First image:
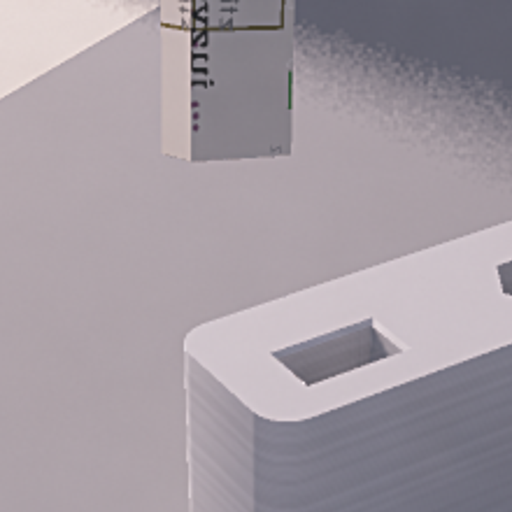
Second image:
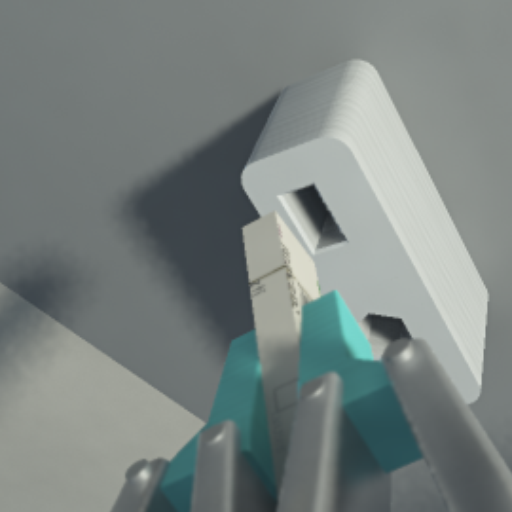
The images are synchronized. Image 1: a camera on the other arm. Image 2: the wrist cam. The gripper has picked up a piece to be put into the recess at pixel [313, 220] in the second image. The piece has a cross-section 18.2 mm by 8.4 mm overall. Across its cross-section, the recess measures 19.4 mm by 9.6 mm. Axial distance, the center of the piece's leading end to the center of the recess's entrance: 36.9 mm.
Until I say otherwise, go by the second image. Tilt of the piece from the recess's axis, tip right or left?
Left
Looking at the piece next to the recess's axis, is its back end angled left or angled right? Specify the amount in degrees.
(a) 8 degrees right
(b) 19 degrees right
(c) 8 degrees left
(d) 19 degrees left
b
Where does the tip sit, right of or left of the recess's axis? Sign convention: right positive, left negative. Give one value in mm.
-6.0
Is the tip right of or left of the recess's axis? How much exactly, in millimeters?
6.0 mm left
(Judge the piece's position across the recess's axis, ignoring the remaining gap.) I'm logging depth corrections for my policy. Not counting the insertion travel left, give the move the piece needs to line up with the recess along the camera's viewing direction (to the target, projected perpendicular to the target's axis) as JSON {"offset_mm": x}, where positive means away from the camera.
{"offset_mm": 17.7}
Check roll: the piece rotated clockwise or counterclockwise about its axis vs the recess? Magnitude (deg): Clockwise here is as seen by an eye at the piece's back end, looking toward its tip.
0 degrees
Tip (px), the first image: [226, 155]
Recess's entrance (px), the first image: [340, 350]
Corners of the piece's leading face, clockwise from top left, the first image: [161, 154], [261, 147], [291, 155], [190, 162]
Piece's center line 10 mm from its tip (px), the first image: [227, 87]
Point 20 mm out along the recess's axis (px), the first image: [344, 245]
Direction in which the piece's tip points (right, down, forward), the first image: [-0.04, 0.92, 0.39]
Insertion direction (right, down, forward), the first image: [-0.04, 0.74, 0.67]
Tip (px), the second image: [278, 244]
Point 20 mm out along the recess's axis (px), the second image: [298, 265]
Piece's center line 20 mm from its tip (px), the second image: [289, 304]
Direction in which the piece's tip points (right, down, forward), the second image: [-0.10, -0.65, 0.75]
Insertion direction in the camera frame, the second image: [0.23, -0.61, 0.76]
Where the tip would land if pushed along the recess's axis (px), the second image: [311, 160]
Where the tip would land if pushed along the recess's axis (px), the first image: [229, 357]
